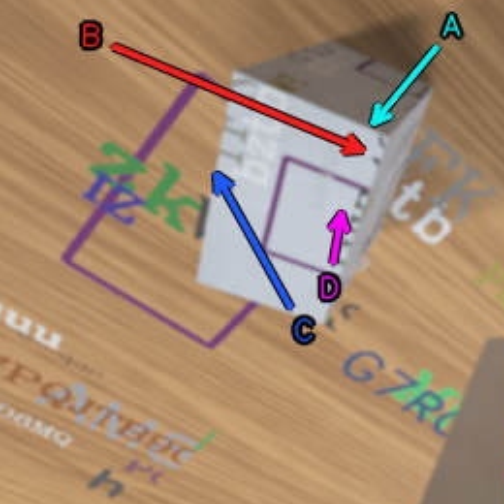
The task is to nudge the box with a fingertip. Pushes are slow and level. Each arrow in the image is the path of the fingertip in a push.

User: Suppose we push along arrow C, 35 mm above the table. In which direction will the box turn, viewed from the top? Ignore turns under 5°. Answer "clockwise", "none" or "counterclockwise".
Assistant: clockwise
